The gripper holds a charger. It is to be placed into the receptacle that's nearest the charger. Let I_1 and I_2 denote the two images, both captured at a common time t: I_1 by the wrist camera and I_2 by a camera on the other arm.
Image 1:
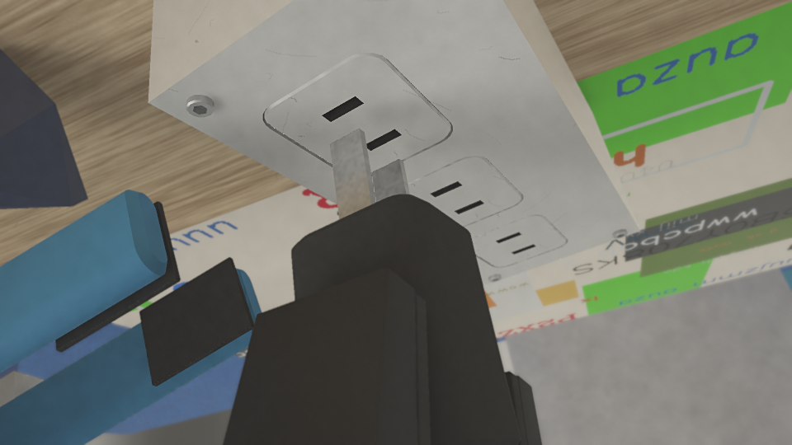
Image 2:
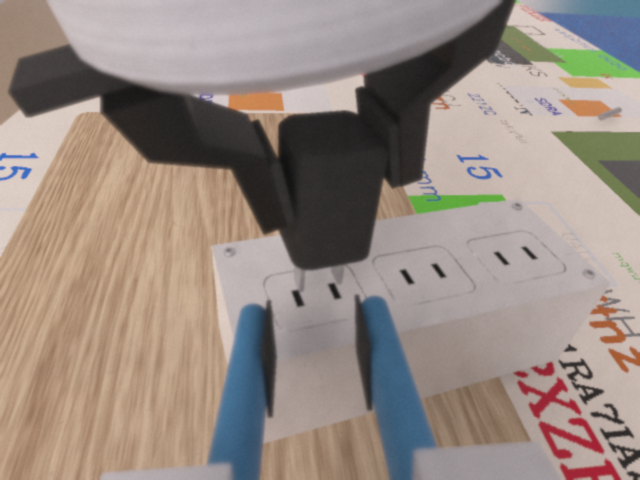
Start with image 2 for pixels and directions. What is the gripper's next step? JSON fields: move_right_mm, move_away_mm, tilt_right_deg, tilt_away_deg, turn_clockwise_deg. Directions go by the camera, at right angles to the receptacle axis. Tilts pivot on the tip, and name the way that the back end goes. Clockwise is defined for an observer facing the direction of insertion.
{"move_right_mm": 0.0, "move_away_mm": 0.0, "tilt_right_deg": 0, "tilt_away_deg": 0, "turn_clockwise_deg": 0}
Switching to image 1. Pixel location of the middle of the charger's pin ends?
[367, 151]
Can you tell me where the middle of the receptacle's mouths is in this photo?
[363, 125]
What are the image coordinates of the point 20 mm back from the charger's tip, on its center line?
[384, 252]
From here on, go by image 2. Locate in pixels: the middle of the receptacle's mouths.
[316, 294]
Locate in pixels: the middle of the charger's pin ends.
[317, 281]
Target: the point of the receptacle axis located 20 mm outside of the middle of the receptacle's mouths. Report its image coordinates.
[321, 248]
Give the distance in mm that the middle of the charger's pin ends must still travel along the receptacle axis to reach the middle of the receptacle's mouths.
5.9 mm
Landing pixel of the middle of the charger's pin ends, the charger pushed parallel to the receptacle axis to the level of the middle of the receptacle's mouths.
[316, 294]
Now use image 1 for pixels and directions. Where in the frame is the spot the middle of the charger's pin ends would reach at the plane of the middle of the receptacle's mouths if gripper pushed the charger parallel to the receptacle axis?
[363, 125]
